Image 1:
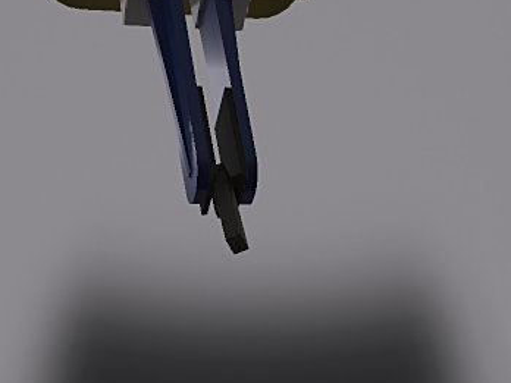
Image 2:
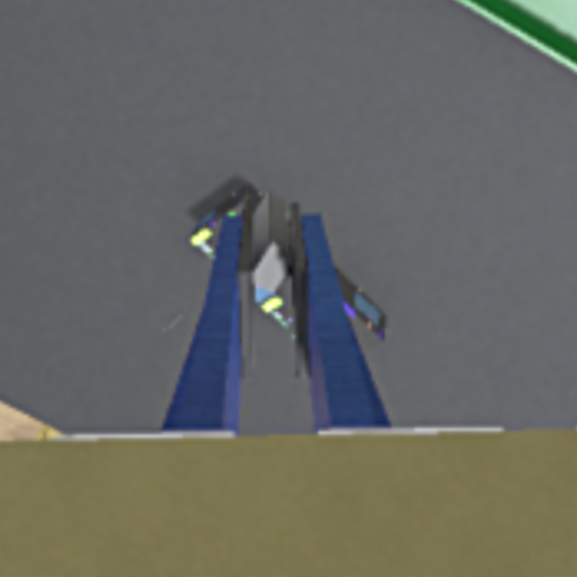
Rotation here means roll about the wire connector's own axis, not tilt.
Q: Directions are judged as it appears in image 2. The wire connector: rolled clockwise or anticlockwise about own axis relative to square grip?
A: clockwise
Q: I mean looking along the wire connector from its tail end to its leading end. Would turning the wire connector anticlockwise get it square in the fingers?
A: yes
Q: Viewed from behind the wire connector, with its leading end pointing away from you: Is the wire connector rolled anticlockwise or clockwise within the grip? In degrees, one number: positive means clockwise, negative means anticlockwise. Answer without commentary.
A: 31
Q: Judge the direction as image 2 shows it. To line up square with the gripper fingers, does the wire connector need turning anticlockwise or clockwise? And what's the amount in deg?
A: anticlockwise, 31°
